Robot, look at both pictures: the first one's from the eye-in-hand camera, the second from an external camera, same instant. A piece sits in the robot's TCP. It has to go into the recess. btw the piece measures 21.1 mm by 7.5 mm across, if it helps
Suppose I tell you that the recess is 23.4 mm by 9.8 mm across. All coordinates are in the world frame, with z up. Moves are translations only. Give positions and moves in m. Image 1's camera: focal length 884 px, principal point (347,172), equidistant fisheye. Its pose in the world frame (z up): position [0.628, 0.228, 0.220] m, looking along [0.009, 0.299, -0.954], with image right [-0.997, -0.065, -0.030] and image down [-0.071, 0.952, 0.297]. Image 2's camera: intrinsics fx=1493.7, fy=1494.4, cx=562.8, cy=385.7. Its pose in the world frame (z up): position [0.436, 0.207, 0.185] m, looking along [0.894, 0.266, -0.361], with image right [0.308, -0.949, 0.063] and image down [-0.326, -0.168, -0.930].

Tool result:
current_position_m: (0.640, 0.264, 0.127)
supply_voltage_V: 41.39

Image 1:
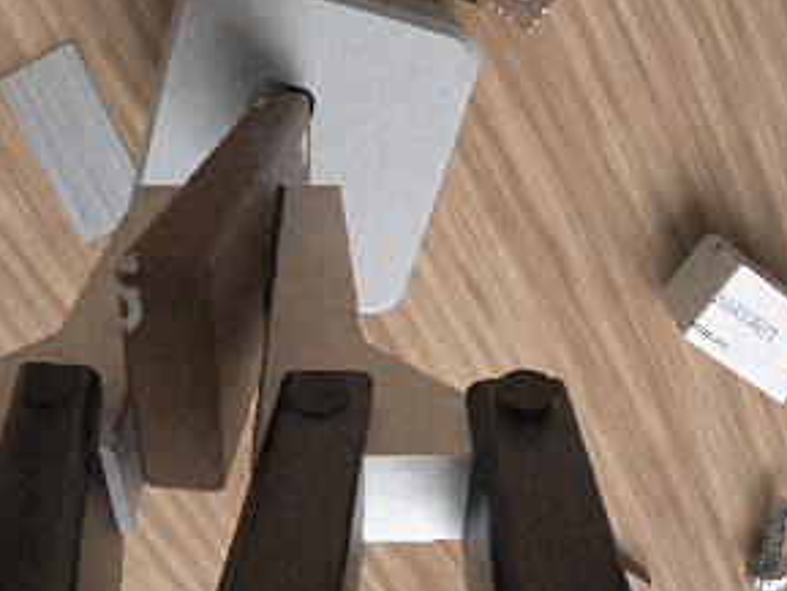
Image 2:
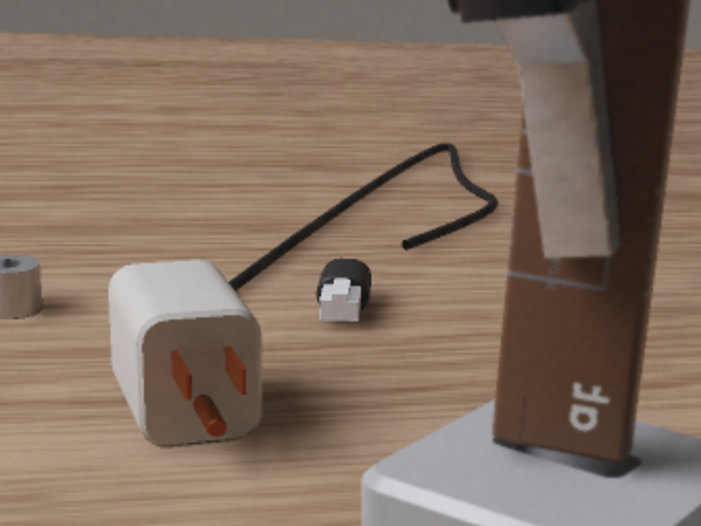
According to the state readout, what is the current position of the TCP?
(0.640, 0.264, 0.127)

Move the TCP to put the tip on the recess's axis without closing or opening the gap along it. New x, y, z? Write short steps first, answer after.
Now at (0.640, 0.264, 0.127)
Move by (0.003, 0.000, 0.000)
x: 0.640 + 0.003 = 0.643
y: 0.264 + 0.000 = 0.264
z: 0.127 + 0.000 = 0.127
Answer: (0.643, 0.264, 0.127)
